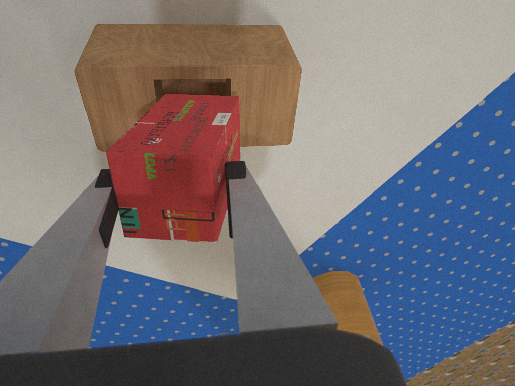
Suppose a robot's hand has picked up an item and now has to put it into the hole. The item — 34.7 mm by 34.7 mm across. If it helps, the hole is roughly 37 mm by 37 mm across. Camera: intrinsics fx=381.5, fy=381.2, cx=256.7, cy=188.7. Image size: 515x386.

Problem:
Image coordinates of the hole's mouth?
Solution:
(194, 112)

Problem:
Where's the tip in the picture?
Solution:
(205, 129)

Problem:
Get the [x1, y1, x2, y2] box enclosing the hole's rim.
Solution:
[153, 78, 231, 142]

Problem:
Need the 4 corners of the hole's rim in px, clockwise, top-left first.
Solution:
(153, 79), (231, 78), (230, 140), (162, 142)

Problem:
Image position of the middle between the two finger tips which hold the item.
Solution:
(175, 173)

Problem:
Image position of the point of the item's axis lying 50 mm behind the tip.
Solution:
(176, 179)

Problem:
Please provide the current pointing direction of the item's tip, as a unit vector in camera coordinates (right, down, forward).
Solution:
[0.10, -0.50, 0.86]

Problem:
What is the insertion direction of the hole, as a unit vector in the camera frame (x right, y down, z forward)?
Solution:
[-0.13, -0.69, 0.72]

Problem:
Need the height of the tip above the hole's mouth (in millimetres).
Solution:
15.9 mm

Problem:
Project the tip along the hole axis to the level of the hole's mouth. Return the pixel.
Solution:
(204, 112)

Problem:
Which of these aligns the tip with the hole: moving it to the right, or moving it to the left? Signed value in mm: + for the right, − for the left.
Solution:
-4.6

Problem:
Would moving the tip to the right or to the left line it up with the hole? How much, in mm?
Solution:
Left, 4.6 mm

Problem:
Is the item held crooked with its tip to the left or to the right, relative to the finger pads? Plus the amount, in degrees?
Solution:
Right, 11°

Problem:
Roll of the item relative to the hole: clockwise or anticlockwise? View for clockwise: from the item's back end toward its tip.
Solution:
Anticlockwise

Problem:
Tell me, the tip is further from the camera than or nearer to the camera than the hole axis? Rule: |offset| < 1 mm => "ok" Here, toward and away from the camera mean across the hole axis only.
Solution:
ok

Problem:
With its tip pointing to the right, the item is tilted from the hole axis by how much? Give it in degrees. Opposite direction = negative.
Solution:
14

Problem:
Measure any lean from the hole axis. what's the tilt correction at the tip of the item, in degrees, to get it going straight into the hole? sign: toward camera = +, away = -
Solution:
+13°

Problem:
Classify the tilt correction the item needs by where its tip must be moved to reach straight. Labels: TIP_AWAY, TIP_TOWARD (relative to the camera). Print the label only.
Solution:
TIP_TOWARD

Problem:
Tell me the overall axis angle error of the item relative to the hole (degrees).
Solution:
19°
